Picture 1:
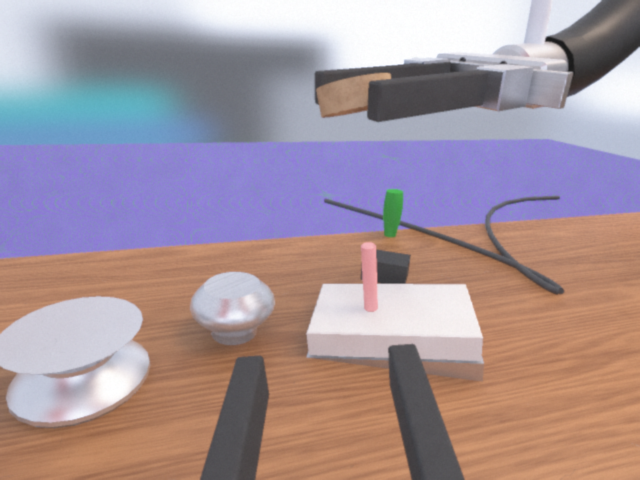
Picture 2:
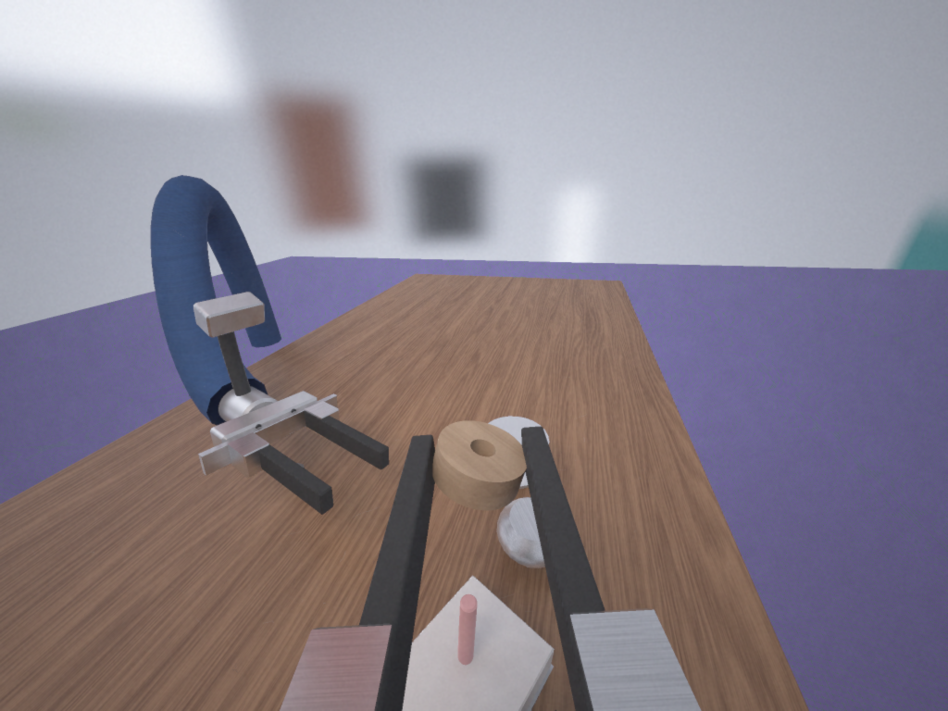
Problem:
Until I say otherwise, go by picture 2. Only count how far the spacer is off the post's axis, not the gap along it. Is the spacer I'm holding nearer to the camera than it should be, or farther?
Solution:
It's farther than it should be.
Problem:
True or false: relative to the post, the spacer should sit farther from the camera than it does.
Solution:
False
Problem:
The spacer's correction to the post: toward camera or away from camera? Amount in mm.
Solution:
Toward camera, 3.9 mm.
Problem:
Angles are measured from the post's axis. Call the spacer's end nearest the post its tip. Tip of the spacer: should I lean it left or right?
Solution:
Right.
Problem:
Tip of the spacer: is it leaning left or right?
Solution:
Left.
